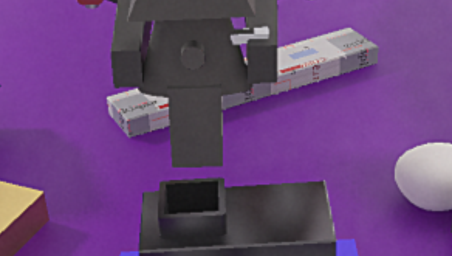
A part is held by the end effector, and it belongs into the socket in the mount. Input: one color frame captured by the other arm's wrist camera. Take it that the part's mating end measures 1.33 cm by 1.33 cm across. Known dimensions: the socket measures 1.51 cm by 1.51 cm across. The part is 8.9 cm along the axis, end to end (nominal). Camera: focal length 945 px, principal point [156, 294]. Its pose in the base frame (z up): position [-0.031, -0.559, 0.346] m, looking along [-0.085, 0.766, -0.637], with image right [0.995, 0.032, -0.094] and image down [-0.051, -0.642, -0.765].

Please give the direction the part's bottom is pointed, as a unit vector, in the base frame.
[-0.03, -0.03, -1.00]
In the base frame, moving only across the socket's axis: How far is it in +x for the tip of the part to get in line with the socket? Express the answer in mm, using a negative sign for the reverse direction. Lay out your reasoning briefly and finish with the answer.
Move right ≈ -2.7 mm, along [1.00, 0.05, 0.00]
Move away from the camera ≈ 4.8 mm, along [-0.05, 1.00, 0.00]
x: -2.7 × 1.0 + 4.8 × -0.05 = -2.9 mm
Final answer: -2.9
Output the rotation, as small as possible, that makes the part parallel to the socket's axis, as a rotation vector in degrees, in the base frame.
[2, -2, 0]
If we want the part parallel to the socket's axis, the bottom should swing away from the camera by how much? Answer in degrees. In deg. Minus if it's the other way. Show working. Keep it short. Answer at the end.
Bottom at [198, 155]
30 mm back along its center line: [193, 47]
If it were straight, that would be at [190, 49]
The difference has a component of 1.5 px away from the camera
At about 1.8 px/mm, that's 1.5 / 1.8 = 0.8 mm
Its upper end leans asin(0.8 / 30) = 2° that way, so its bottom points toward the camera
Final answer: 2
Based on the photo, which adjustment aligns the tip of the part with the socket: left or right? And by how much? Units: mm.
Left, 2.7 mm
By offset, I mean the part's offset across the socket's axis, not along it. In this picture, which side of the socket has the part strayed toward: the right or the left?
It has strayed toward the right.
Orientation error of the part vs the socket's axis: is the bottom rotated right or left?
Left
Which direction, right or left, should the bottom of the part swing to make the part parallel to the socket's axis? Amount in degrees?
Right, 2 degrees
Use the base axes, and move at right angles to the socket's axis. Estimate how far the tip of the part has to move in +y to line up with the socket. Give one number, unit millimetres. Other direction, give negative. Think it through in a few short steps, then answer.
Move right ≈ -2.7 mm, along [1.00, 0.05, 0.00]
Move away from the camera ≈ 4.8 mm, along [-0.05, 1.00, 0.00]
y: -2.7 × 0.05 + 4.8 × 1.0 = 4.7 mm
Final answer: 4.7
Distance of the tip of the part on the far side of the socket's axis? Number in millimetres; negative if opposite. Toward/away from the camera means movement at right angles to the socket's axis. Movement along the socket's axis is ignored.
-4.8
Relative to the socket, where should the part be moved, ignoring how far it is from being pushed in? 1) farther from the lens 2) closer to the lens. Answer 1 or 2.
1
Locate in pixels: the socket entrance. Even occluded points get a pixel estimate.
[191, 197]
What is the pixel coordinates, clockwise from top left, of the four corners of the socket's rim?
[165, 184], [218, 180], [219, 211], [164, 214]
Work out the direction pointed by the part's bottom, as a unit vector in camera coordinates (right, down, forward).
[0.06, 0.78, 0.62]
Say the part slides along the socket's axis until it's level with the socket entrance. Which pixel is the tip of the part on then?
[202, 206]
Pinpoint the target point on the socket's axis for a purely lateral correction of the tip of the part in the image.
[187, 146]
